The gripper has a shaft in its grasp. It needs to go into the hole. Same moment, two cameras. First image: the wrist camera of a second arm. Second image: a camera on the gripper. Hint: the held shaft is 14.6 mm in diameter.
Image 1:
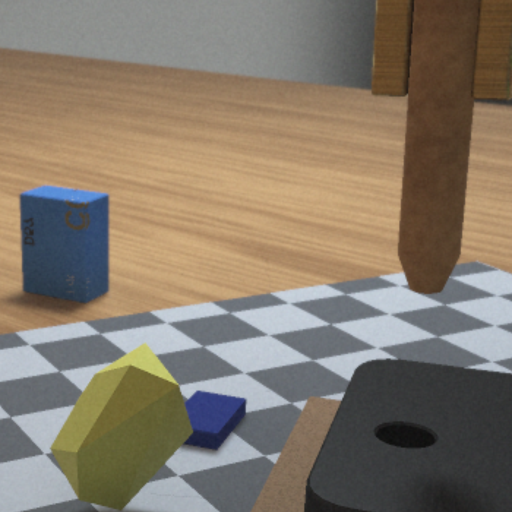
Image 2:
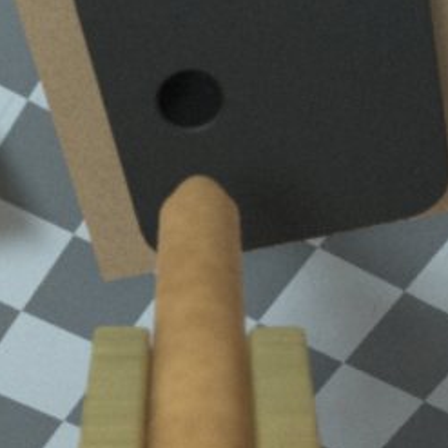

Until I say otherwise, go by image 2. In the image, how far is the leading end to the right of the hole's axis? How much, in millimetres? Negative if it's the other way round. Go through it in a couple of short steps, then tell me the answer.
Leading end at [199, 193], hole at [190, 101]
Gap along the axis ≈ 38.8 mm
Pushed straight in, it lands at [191, 98]
Its miss has a component of 2.0 px to the right
Scale that way ≈ 4.43 px/mm
Offset = 2.0 / 4.43 = 0.5 mm
Answer: 0.5

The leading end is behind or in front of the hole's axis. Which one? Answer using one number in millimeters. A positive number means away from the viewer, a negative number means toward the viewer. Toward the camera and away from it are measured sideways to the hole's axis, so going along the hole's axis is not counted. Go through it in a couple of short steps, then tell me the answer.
Image 2: leading end at [199, 193], hole at [190, 101]
Image 1: leading end at [425, 289], hole at [405, 434]
Let g be the gap along the axis, d the offset away from image 2's camera, and s the offset to the right in image 2
s ≈ 0.4 mm
In image 2 it looks 17.6 mm out along the axis: 0.47 g + 0.88 d = 17.6
In image 1 it looks 35.6 mm out along the axis: 0.91 g - 0.41 d - 0.08 s = 35.6
Solving: g = 38.8 mm, d = -0.7 mm
Answer: -0.7

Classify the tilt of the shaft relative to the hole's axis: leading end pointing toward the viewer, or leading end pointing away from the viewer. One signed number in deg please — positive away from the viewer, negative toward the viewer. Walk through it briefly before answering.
If it were straight, the shaft would be seen about 33° from end-on
It's seen about 33° from end-on
Its rear end leans 33 - 33 = 0°
Answer: 0

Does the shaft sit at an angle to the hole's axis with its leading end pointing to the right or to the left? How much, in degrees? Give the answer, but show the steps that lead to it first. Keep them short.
Leading end at [199, 193]
50 mm back along its center line: [199, 380]
If it were straight, that would be at [214, 380]
The difference has a component of 15.0 px to the left
At about 6.8 px/mm, that's 15.0 / 6.8 = 2.2 mm
Its rear end leans asin(2.2 / 50) = 3° that way, so its leading end points to the right
Answer: 3 degrees right

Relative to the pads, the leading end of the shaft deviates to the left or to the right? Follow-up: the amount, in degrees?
0 degrees
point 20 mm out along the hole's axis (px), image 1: [414, 362]
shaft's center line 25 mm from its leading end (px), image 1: [434, 186]
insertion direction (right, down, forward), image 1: [-0.01, 0.92, 0.40]
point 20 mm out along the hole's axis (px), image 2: [193, 146]
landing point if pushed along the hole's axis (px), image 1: [408, 433]

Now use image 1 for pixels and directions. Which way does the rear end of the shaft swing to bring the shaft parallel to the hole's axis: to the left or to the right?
right

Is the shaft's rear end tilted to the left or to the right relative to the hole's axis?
left

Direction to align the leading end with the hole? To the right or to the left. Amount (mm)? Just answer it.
0.6 mm left
